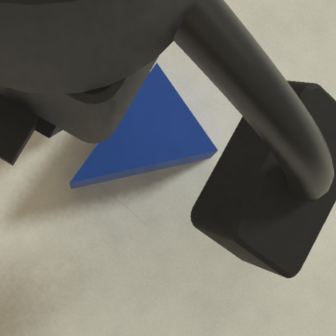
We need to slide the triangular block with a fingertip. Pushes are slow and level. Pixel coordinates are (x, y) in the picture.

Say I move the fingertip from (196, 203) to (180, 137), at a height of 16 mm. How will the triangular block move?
It slides, and turns counterclockwise by about 30° (seen from above).
